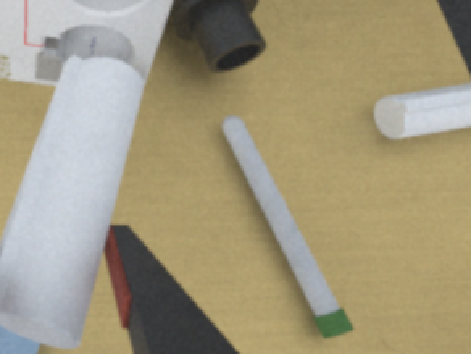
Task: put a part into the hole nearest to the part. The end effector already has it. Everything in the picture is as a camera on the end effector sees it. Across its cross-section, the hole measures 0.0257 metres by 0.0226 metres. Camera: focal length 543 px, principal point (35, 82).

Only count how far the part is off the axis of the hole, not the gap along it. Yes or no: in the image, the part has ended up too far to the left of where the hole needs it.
No
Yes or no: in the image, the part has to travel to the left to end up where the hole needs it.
Yes
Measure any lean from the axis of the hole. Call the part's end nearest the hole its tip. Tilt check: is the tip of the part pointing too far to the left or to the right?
right
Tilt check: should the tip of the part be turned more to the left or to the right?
left
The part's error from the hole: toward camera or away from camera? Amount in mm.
Away from camera, 1 mm.
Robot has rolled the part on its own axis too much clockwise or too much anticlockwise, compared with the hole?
clockwise
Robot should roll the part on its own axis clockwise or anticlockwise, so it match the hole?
anticlockwise
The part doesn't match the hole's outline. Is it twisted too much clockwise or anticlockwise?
clockwise
